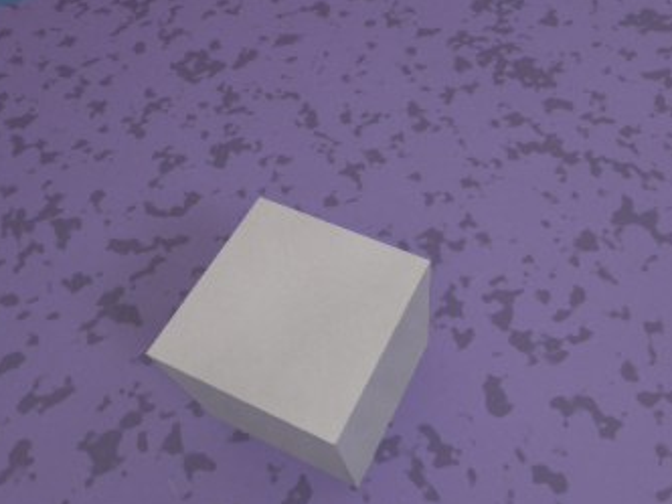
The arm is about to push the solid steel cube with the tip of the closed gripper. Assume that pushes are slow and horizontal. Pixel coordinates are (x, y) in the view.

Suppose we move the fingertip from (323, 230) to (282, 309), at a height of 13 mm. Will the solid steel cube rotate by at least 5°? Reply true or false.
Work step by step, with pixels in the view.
In the view, it goes mostly down.
The center of mass is at (310, 347). Projected to the push's height, it's at (317, 363).
The push's line passes left of the center of mass.
Pushing down, left of the center of mass, turns it counterclockwise.
Answer: true
